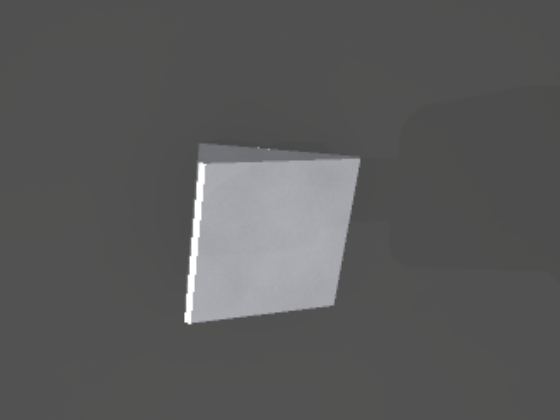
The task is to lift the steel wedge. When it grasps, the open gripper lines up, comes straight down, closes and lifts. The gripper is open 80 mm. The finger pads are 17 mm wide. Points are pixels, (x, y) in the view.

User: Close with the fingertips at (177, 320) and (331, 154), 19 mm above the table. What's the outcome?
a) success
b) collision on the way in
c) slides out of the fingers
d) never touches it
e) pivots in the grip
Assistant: c
